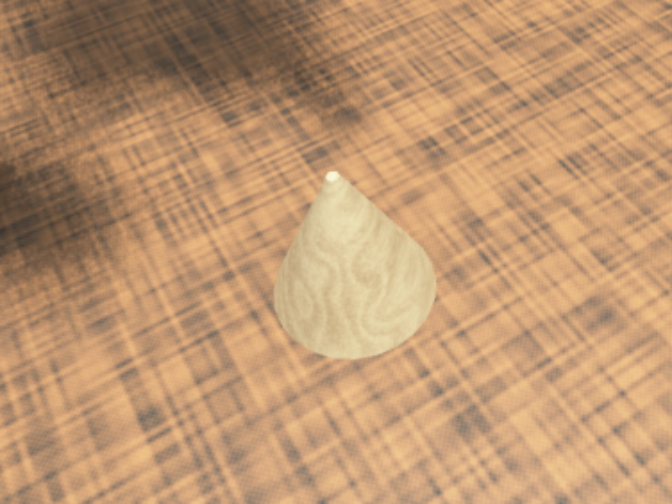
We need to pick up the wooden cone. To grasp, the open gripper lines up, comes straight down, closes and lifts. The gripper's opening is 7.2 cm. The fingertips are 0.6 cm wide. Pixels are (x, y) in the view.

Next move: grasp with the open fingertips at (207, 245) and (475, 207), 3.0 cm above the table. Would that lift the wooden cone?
Yes
